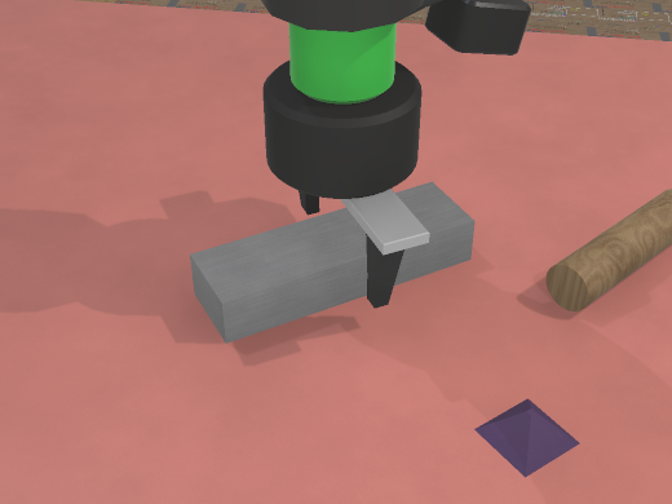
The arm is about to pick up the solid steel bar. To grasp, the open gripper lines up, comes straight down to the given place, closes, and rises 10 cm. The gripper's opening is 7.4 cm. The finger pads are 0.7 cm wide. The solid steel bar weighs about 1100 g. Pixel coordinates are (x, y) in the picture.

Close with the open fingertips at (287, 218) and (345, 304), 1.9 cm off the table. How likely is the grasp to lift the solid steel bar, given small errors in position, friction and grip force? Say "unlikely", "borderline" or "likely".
borderline
